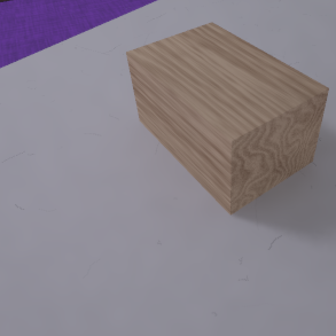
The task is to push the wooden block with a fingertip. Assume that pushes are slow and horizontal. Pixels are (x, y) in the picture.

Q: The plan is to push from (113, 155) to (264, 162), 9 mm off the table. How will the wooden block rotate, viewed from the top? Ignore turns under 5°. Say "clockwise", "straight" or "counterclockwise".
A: counterclockwise

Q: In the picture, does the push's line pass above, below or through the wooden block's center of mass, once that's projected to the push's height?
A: Below it

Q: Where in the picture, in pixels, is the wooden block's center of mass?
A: (220, 107)

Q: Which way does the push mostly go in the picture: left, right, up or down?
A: right
